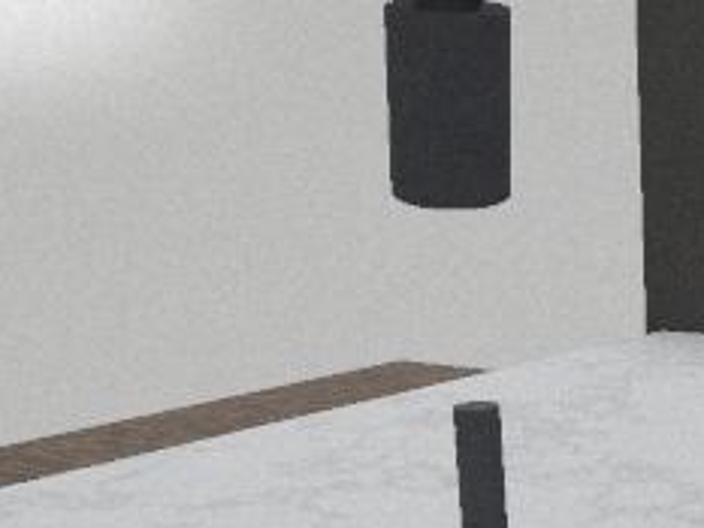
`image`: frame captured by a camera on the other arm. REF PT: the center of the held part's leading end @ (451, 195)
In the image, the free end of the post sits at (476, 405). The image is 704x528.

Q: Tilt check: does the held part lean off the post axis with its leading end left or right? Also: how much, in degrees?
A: 3° left

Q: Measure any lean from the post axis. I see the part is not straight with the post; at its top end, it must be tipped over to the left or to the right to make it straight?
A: It must be tipped to the left.

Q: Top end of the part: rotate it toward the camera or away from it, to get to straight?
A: Away
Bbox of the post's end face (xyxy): [452, 401, 499, 410]
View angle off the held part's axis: 76°
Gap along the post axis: 24.9 mm
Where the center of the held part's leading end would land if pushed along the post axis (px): (466, 408)
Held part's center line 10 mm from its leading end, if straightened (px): (444, 104)
